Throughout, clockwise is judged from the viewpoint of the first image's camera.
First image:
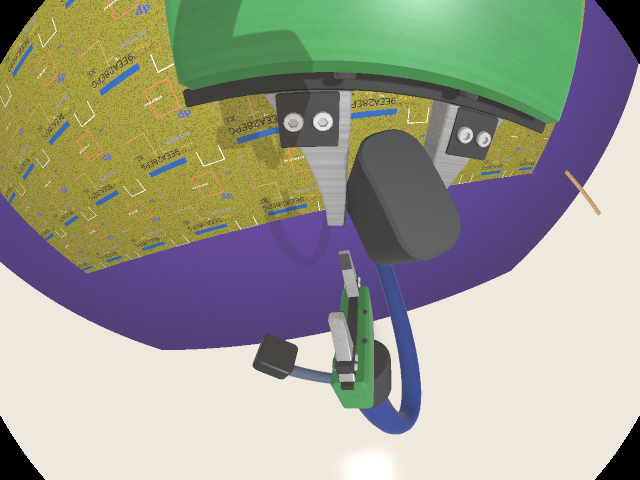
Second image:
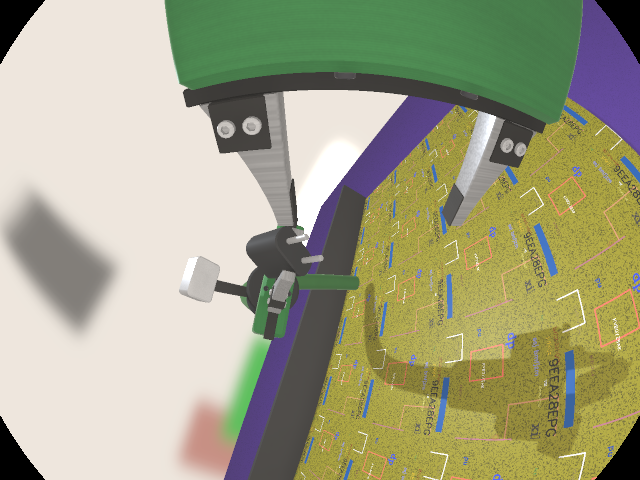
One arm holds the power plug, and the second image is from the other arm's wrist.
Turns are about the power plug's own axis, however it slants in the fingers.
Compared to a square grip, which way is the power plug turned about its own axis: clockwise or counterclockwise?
counterclockwise
